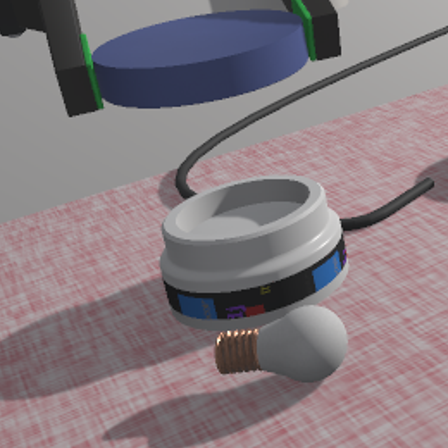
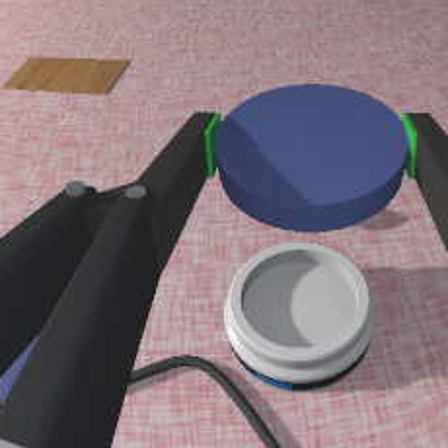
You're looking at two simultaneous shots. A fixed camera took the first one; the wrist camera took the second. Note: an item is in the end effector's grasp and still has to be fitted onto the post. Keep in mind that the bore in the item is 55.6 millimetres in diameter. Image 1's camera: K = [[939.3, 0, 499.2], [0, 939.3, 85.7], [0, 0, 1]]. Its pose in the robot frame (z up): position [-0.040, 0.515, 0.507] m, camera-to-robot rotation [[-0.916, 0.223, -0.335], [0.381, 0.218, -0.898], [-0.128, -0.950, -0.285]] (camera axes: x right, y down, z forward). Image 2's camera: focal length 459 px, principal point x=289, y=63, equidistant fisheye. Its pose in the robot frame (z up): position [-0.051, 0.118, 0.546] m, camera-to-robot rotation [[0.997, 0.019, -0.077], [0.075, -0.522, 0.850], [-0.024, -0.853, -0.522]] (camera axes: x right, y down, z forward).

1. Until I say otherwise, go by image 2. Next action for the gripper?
Swing the item's top 2.4 deg toward the camera, pivoting on its lower end. Move the item 4 mm left and 21 mm toward the camera. Then guide it straight on.
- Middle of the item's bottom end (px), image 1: x=207, y=73
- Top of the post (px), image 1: x=243, y=205
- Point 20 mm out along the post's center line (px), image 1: x=231, y=149
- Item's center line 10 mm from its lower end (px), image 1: x=200, y=41
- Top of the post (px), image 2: x=299, y=295
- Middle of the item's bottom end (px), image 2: x=311, y=162
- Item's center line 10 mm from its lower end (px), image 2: x=311, y=138
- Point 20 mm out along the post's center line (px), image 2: x=299, y=268
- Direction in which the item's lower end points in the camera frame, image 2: [0.03, 0.87, 0.49]
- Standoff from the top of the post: 52 mm
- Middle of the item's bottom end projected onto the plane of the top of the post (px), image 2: x=310, y=252
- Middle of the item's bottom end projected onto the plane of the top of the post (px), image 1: x=242, y=229
